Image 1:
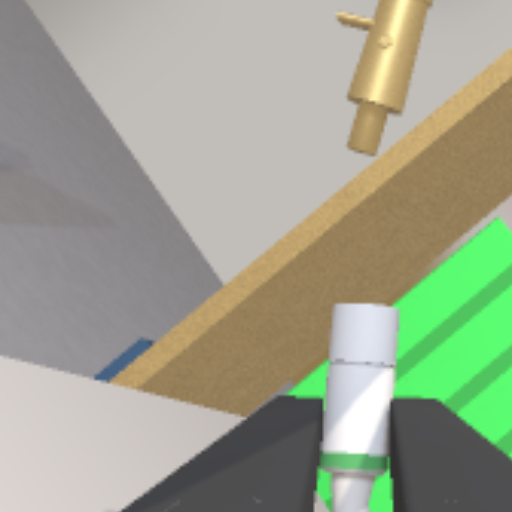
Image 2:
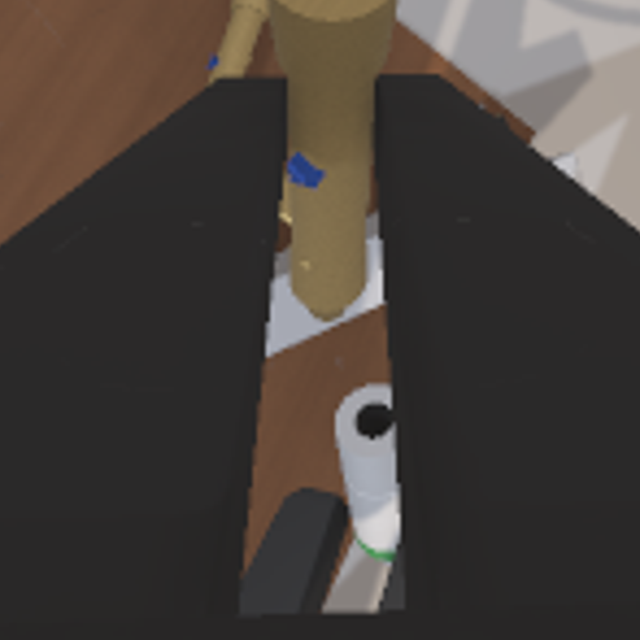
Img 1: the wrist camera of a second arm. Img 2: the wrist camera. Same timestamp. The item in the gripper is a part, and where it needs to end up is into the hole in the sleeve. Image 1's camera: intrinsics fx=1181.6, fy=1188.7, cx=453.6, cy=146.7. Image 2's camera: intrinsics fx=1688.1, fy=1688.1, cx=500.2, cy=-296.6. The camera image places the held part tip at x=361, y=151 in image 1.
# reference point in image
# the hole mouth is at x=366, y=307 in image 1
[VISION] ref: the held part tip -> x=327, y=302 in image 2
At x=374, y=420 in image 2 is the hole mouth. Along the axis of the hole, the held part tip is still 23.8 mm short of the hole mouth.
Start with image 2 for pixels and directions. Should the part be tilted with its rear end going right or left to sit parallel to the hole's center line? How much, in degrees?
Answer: left, 5°
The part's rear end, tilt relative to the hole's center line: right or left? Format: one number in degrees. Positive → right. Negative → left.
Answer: +5
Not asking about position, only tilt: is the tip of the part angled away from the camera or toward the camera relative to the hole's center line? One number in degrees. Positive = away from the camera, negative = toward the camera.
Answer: +13
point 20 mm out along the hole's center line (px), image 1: x=377, y=178
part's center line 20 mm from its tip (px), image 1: x=396, y=29
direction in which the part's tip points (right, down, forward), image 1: [-0.27, 0.96, -0.12]
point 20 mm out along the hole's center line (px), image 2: x=357, y=321
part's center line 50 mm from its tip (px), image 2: x=331, y=74
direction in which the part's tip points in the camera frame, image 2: [-0.08, 0.70, 0.71]
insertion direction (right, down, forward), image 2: [0.06, 0.83, 0.56]
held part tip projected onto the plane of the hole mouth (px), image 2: x=349, y=421
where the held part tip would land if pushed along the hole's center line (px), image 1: x=347, y=305
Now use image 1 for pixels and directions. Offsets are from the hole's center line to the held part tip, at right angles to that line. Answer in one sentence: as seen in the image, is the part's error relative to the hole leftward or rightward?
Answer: Its error is leftward.
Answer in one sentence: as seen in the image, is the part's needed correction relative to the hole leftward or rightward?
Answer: Its needed correction is rightward.
